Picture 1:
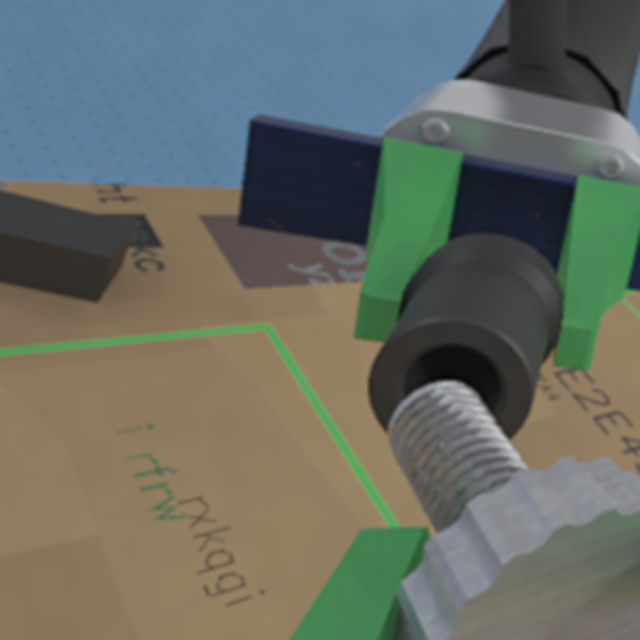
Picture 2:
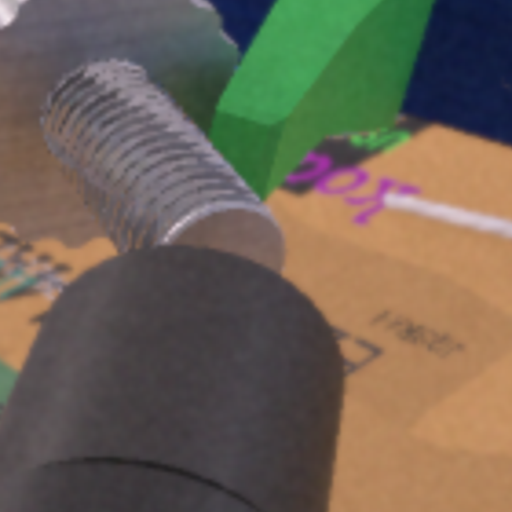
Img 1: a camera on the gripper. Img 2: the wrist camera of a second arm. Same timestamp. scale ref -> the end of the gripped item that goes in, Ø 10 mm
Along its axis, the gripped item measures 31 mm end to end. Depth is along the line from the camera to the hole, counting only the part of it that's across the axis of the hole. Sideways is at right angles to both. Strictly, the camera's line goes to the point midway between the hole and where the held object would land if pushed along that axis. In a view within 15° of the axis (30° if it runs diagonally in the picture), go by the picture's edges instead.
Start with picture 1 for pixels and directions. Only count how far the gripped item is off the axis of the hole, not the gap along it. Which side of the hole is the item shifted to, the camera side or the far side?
The camera side, 1.3 mm.

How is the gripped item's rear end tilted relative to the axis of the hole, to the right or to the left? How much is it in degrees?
right, 32 degrees

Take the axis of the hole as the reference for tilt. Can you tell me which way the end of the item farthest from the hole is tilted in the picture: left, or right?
Right
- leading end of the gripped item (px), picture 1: [433, 419]
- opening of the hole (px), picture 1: [451, 392]
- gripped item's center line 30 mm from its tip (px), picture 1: [559, 623]
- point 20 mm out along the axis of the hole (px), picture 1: [407, 498]
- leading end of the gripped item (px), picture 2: [221, 269]
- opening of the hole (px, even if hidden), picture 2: [192, 369]
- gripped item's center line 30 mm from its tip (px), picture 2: [80, 85]
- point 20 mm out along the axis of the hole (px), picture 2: [242, 193]
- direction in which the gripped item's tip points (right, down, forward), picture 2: [0.52, 0.38, -0.76]
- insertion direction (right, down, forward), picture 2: [-0.01, 0.44, -0.90]
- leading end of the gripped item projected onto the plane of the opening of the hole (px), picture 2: [198, 351]
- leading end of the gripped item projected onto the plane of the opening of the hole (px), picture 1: [450, 380]
